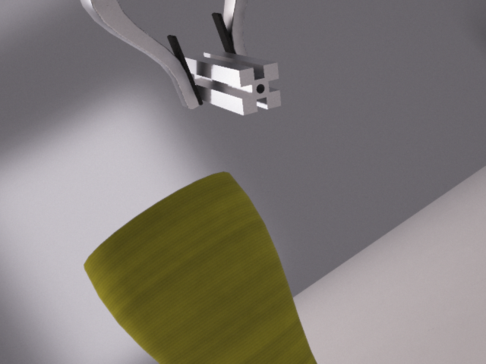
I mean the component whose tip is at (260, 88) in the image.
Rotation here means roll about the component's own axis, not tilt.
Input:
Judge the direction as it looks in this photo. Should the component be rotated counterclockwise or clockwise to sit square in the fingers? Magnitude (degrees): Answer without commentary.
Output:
counterclockwise, 15°

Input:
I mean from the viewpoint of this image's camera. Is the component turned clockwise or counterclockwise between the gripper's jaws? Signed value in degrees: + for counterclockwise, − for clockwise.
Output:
-15

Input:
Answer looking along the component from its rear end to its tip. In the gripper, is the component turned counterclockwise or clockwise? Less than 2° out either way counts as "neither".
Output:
counterclockwise

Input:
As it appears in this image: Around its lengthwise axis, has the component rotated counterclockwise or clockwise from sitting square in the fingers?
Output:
clockwise
